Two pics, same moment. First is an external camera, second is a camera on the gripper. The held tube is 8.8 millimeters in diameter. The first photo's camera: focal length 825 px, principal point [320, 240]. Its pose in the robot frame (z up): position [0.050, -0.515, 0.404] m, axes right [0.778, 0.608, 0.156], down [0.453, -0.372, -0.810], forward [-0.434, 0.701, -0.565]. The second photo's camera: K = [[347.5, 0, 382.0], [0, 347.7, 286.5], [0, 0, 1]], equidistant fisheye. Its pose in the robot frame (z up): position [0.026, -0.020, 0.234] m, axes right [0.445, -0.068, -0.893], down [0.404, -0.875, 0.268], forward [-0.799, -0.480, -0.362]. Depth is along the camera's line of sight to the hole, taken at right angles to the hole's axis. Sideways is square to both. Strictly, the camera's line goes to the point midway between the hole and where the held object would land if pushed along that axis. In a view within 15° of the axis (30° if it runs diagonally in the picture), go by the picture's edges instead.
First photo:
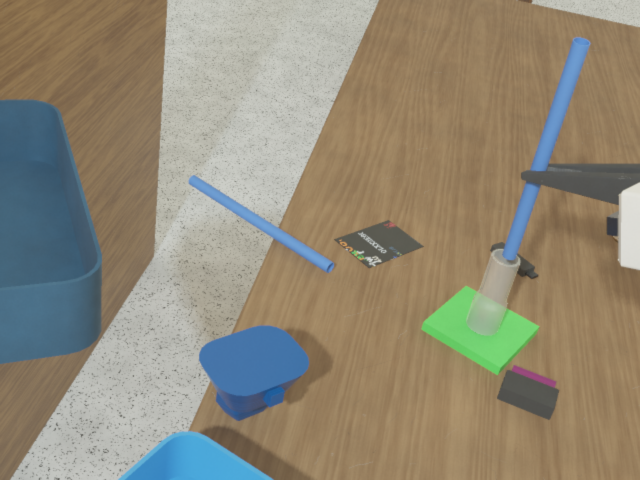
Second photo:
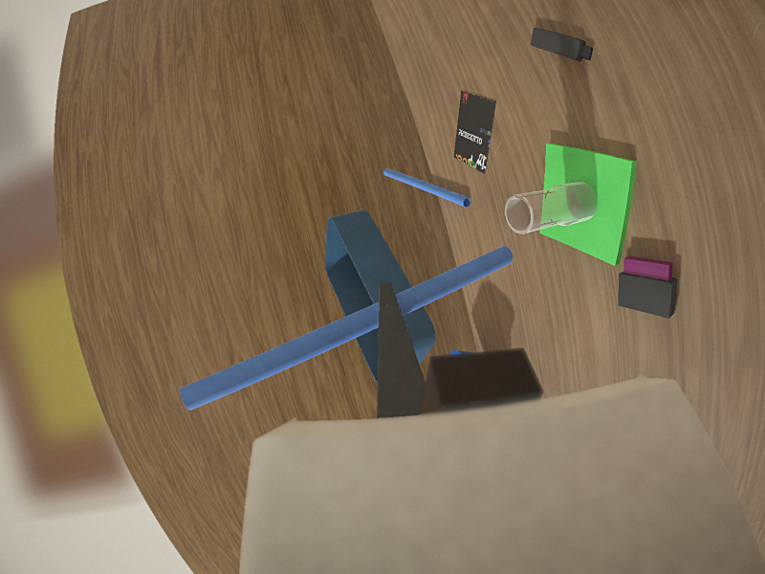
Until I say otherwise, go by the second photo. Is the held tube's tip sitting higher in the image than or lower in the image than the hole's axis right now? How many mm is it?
17.0 mm lower
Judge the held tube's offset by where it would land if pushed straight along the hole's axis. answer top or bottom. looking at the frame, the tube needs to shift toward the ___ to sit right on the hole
top
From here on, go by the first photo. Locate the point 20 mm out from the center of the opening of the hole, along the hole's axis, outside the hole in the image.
[515, 232]
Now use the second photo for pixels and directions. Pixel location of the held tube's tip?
[506, 254]
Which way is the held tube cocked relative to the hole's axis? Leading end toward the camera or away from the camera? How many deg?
2 degrees toward
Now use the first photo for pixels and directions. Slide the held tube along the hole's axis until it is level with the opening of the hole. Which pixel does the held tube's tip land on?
[503, 271]
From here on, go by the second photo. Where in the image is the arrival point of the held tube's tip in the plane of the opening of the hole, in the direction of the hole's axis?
[524, 249]
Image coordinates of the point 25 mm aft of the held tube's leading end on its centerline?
[465, 274]
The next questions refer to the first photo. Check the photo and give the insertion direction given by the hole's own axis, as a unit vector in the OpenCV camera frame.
[-0.16, 0.81, 0.57]
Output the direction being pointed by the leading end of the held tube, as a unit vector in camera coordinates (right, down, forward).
[-0.10, 0.75, 0.65]
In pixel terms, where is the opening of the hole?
[506, 257]
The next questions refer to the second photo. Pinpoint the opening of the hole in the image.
[518, 214]
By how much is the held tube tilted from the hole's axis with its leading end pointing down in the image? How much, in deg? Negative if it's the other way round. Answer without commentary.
-6
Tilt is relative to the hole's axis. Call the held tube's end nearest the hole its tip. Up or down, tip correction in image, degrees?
Down 6°
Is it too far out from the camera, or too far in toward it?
Too far out from the camera, 2.0 mm.
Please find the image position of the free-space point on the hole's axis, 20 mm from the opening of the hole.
[488, 221]
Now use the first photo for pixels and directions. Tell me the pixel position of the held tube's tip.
[509, 255]
